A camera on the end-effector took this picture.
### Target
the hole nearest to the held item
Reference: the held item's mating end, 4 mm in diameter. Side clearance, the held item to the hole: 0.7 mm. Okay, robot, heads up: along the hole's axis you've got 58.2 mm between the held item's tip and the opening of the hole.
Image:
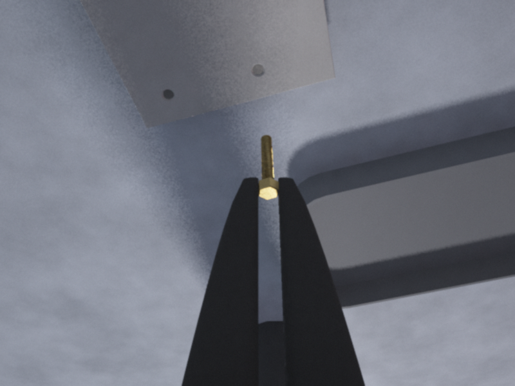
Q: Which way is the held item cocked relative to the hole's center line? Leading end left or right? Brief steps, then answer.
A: Leading end at [266, 138]
20 mm back along its center line: [268, 181]
If it were straight, that would be at [270, 173]
The difference has a component of 3.3 px left
At about 3.13 px/mm, that's 3.3 / 3.13 = 1.1 mm
Its rear end leans asin(1.1 / 20) = 3° that way, so its leading end points right
Answer: Right
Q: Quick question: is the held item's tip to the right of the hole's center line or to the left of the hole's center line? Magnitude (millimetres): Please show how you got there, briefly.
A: Leading end at [266, 138], hole at [258, 70]
Gap along the axis ≈ 58.2 mm
Pushed straight in, it lands at [258, 70]
Its miss has a component of 0.0 px left
Scale that way ≈ 2.16 px/mm
Offset = 0.0 / 2.16 = 0.0 mm
Answer: 0.0 mm
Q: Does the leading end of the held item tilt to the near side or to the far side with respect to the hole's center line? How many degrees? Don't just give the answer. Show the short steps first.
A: If it were straight, the held item would be seen about 33° from end-on
It's seen about 43° from end-on
Its rear end leans 43 - 33 = 10° to the far side, so its leading end points to the near side
Answer: Near side, 10 degrees
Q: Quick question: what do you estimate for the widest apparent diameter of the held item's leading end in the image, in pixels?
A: 11 px
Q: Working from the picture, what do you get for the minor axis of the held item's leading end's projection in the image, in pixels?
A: 8 px
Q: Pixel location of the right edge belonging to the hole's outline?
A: [263, 69]
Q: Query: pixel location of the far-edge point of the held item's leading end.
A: [266, 142]
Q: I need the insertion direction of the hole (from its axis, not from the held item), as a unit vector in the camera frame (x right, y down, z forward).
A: [-0.05, -0.65, 0.76]
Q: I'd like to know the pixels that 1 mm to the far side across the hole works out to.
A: 2.1
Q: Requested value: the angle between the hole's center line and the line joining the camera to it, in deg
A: 24 degrees
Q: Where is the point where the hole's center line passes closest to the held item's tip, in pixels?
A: [266, 138]
